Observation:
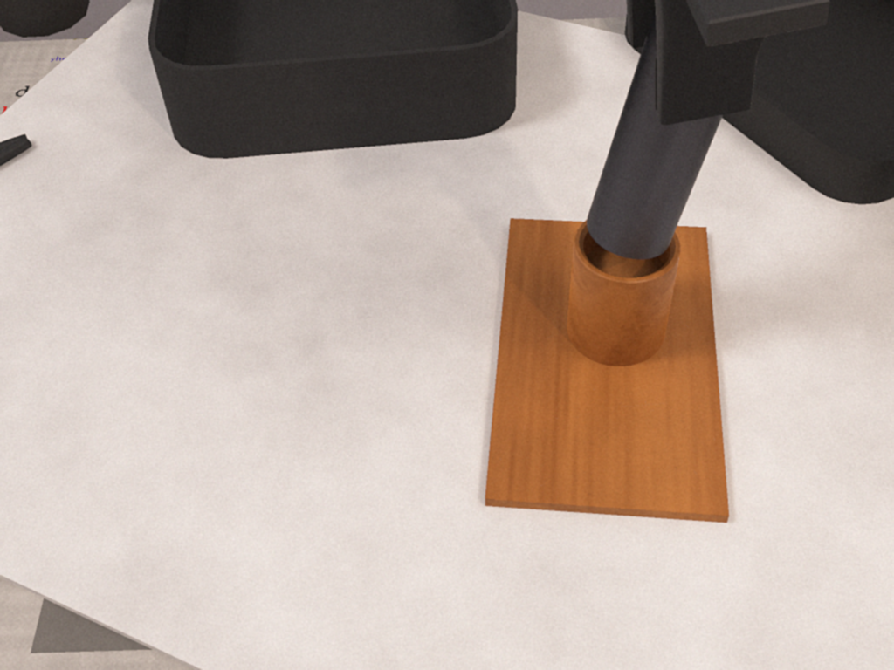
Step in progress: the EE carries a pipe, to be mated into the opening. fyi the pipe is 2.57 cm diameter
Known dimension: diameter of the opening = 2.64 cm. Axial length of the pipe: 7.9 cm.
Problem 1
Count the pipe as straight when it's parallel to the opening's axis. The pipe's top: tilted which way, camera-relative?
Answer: Away from the camera.
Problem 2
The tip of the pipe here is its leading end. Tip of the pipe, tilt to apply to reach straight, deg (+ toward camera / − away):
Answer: -3°
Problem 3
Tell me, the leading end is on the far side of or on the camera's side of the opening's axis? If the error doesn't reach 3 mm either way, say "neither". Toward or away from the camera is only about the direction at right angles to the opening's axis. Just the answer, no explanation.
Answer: neither
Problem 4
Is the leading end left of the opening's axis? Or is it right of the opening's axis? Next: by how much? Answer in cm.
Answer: 0.0 cm
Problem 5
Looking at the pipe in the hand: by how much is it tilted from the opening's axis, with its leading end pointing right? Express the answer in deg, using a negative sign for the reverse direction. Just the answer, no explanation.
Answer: -10
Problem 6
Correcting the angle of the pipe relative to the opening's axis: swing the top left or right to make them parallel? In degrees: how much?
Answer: 10° left
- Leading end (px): (628, 229)
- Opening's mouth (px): (627, 243)
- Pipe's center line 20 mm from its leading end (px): (647, 177)
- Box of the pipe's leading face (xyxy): [586, 200, 670, 259]
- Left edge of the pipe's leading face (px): (586, 218)
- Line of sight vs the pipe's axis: 50°
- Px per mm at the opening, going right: 3.3
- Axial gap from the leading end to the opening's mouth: 0.6 cm
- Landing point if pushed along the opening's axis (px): (626, 244)
